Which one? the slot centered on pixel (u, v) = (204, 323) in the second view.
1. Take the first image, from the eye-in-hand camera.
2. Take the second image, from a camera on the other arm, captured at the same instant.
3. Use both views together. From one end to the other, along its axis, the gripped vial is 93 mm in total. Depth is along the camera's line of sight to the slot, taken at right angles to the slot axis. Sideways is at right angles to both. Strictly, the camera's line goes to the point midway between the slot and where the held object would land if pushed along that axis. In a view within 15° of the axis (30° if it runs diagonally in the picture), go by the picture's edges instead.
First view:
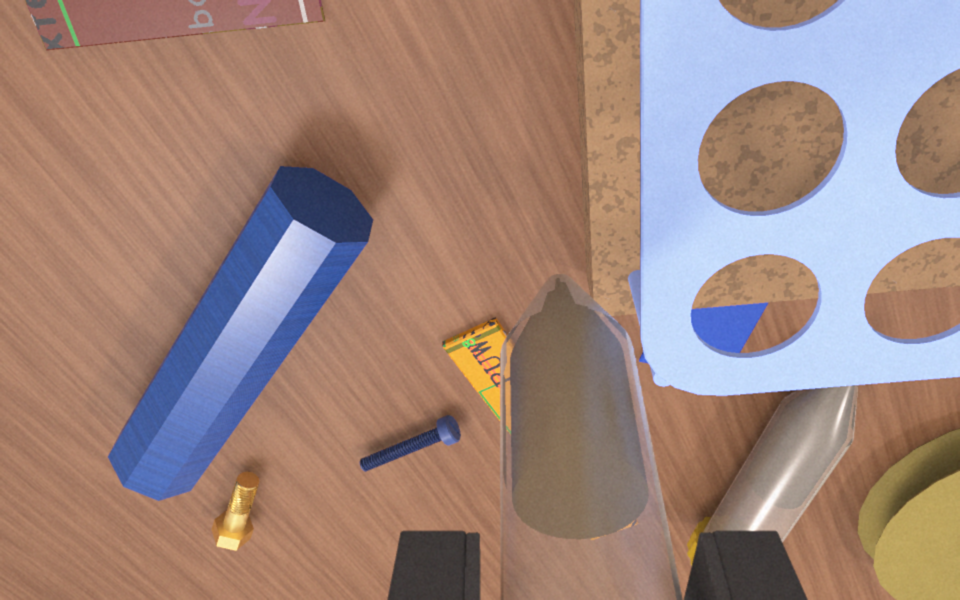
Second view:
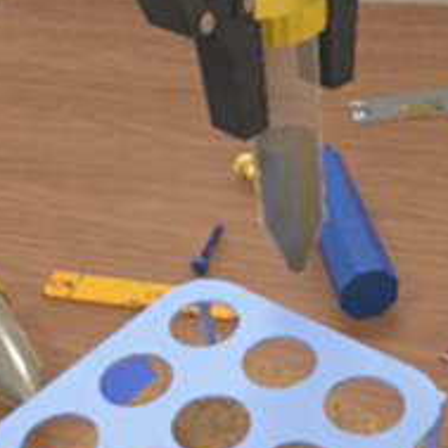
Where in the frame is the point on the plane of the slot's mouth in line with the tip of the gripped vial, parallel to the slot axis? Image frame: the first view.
(558,276)
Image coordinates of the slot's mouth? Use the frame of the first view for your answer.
(755,308)
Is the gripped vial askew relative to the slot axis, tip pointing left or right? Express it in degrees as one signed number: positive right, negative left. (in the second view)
1.4
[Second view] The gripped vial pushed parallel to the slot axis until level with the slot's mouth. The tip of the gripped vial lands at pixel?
(297,277)
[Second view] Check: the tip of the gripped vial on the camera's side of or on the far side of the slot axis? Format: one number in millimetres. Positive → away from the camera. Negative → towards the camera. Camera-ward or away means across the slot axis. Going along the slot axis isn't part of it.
20.0
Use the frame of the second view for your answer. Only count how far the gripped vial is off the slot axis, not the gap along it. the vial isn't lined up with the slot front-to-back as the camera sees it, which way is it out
back, away from the camera
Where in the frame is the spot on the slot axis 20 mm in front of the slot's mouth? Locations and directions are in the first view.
(784,372)
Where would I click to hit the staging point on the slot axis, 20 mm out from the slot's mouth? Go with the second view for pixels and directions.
(196,278)
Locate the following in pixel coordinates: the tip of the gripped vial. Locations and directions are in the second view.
(297,270)
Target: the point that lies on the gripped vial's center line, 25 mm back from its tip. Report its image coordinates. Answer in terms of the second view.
(292,211)
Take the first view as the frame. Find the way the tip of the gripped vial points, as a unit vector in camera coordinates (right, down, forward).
[0.01, -0.62, 0.78]
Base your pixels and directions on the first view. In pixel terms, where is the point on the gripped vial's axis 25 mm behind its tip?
(567,373)
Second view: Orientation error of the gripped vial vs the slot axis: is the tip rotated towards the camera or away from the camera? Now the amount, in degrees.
2.6 degrees towards
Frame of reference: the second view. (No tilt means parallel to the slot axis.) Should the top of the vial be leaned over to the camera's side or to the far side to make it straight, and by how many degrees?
To the camera's side, 2.6 degrees.
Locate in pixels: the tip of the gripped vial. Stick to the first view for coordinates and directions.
(559,285)
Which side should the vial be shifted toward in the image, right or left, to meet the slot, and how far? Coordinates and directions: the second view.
Left, 36.5 mm
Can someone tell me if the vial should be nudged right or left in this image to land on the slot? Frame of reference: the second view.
It should be nudged left.
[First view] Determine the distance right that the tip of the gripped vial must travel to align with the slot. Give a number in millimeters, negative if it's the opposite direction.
35.7
